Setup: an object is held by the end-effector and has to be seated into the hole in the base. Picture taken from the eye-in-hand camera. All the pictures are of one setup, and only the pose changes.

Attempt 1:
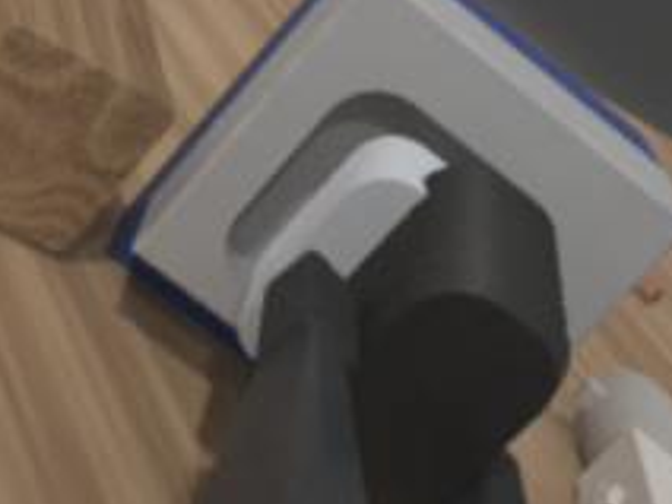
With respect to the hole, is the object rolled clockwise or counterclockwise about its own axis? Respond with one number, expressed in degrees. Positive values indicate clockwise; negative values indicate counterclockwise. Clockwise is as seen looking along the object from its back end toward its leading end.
-1

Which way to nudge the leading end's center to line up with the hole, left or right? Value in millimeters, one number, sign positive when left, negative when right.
2.3

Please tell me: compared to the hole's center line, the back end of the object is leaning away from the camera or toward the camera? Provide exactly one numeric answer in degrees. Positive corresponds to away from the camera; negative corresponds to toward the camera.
4
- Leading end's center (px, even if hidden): (404, 270)
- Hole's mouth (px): (384, 244)
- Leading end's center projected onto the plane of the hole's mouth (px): (402, 243)
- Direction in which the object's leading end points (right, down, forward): [0.12, -0.30, 0.95]
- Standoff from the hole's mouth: 8.0 mm

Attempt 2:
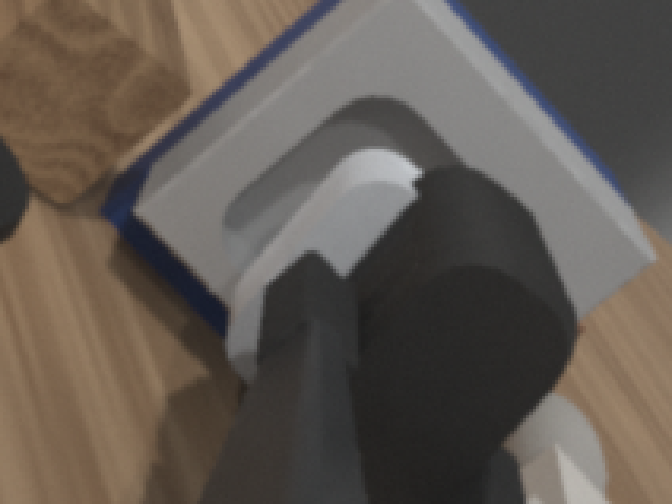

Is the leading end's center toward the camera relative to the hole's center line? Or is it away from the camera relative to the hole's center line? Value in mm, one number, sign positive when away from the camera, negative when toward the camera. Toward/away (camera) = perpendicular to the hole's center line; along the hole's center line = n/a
-1.8

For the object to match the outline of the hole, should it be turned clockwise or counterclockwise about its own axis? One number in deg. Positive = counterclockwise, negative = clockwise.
-9

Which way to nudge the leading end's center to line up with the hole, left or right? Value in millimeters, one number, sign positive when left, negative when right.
1.5

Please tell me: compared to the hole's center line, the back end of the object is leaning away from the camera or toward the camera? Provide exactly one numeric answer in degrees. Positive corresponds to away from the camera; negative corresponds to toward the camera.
-2
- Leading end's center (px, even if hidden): (383, 288)
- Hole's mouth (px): (370, 239)
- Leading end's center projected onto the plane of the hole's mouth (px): (380, 226)
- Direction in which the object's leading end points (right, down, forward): [0.02, -0.18, 0.98]
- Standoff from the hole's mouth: 19.5 mm

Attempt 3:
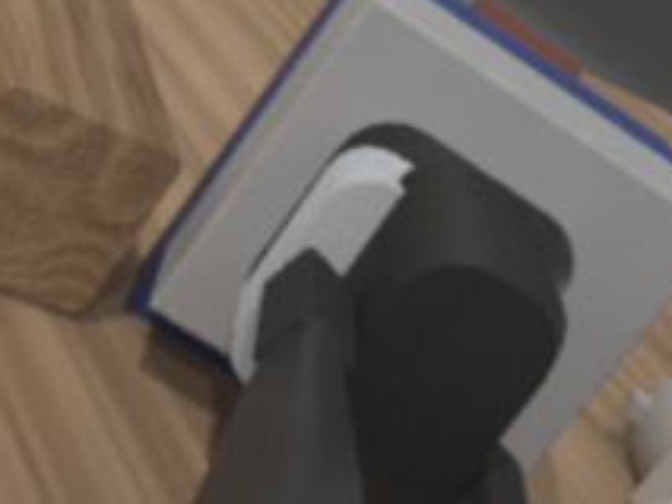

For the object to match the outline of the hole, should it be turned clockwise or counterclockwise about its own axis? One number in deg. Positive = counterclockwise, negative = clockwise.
-1

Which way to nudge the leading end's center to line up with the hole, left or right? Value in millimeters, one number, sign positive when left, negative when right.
-2.6

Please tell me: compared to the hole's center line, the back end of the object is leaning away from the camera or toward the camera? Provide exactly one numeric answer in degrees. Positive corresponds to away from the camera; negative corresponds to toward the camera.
0
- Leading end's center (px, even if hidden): (388, 284)
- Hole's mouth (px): (407, 278)
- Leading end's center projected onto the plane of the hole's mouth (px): (387, 278)
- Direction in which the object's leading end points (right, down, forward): [0.04, -0.21, 0.98]
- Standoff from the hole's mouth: 1.7 mm

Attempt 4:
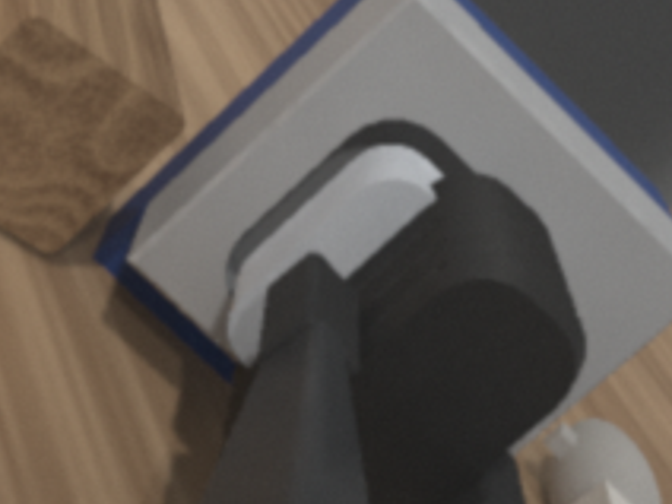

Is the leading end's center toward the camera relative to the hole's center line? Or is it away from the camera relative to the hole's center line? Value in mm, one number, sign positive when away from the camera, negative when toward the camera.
0.6

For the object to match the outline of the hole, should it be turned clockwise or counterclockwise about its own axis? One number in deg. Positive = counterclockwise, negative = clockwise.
0

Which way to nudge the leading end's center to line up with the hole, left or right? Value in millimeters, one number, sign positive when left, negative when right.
-0.5

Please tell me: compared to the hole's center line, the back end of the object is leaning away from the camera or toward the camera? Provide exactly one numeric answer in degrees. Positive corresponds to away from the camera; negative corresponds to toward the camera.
0
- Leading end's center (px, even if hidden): (388, 283)
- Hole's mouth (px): (391, 278)
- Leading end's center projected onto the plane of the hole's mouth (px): (388, 283)
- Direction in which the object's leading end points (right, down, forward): [0.04, -0.21, 0.98]
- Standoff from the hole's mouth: 0.2 mm

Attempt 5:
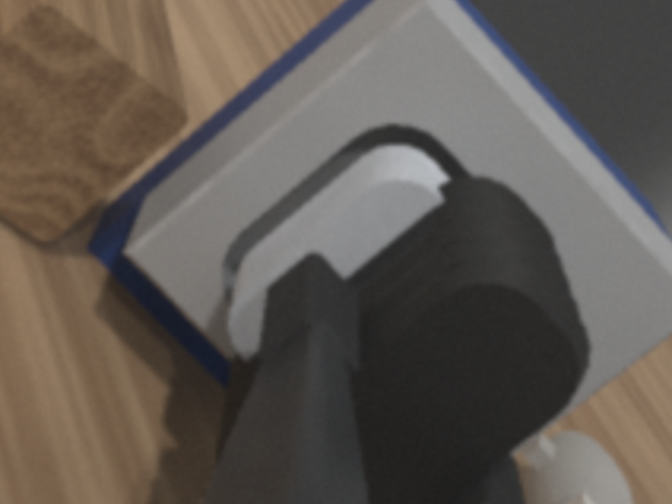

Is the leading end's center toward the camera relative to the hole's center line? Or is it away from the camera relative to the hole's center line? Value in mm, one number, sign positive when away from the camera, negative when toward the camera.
0.0

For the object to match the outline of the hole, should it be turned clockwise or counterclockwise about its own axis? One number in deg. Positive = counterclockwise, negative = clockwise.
0

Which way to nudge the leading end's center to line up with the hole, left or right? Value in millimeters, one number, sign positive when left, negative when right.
0.0

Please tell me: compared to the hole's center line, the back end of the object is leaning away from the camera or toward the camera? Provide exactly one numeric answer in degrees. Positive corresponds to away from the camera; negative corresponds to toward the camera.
0
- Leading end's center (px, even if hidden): (388, 283)
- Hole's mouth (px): (388, 283)
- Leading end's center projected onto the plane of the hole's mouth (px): (388, 283)
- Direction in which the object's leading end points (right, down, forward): [0.04, -0.21, 0.98]
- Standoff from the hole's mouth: 0.2 mm

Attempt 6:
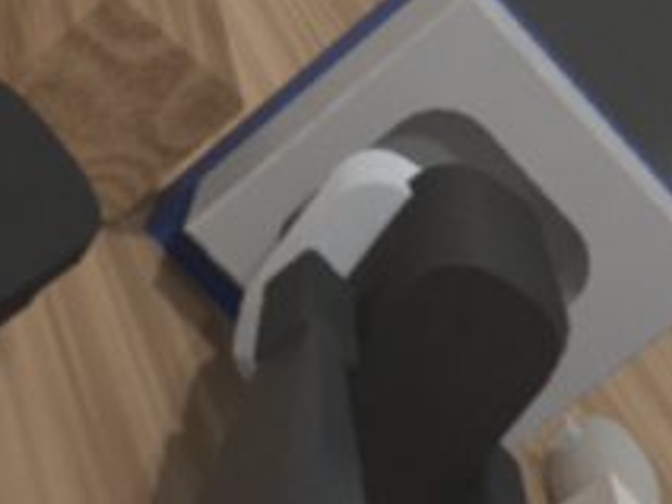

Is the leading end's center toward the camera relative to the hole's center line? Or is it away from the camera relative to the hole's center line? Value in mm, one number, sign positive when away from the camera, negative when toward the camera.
-1.5

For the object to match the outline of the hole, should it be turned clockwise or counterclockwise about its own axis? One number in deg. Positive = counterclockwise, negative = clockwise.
-13

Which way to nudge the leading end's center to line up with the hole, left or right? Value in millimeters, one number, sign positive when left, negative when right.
-5.4

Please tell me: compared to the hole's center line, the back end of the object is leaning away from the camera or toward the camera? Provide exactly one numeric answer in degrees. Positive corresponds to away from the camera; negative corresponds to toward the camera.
-1
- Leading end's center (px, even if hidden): (392, 288)
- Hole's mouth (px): (432, 258)
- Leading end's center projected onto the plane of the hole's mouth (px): (390, 250)
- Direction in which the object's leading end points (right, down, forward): [0.06, -0.19, 0.98]
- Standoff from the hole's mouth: 11.6 mm

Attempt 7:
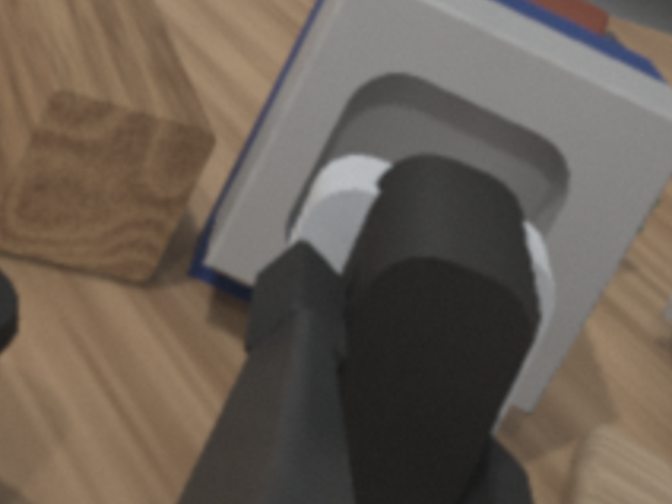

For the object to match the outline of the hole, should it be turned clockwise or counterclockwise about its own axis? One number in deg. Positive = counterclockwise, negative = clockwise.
-4

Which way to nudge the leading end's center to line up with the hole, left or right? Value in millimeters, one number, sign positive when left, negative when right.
-4.6

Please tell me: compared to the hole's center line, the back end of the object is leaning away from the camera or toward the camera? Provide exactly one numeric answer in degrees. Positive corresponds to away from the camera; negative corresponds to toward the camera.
-2
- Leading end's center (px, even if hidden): (399, 287)
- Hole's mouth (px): (425, 208)
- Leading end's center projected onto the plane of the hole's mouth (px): (394, 209)
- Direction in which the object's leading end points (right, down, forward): [0.09, -0.20, 0.97]
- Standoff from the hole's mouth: 24.8 mm

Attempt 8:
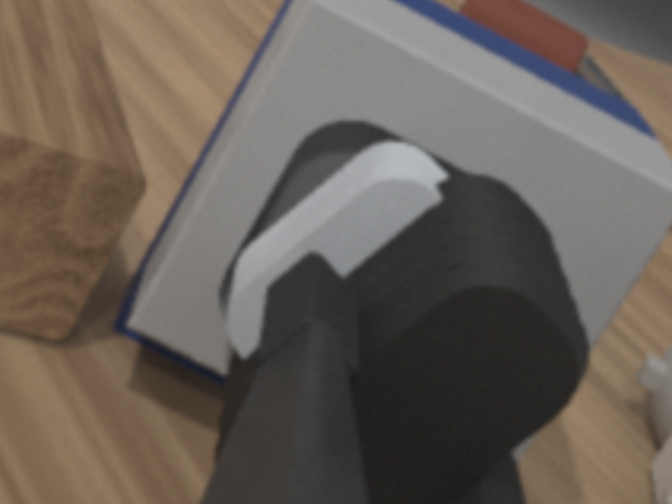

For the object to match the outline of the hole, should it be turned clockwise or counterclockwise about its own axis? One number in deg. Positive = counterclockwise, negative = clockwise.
20

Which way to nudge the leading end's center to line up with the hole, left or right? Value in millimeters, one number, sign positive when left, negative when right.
0.7

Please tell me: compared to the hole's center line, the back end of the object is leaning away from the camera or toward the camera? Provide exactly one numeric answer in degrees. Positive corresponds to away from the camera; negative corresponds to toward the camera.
1
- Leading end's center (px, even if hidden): (385, 279)
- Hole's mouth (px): (379, 273)
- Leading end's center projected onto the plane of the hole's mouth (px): (385, 273)
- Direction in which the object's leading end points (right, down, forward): [0.03, -0.23, 0.97]
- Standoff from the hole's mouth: 1.6 mm
